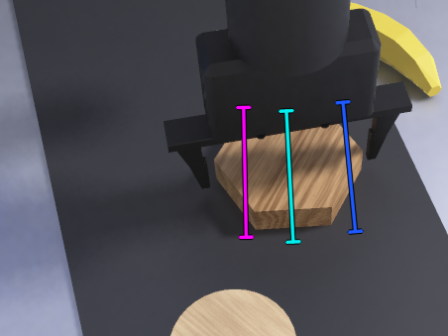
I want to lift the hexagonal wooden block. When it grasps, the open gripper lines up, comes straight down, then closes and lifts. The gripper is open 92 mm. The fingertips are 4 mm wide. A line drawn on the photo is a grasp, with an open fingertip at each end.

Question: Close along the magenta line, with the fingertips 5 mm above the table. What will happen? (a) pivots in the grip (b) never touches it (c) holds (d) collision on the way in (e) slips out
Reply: e
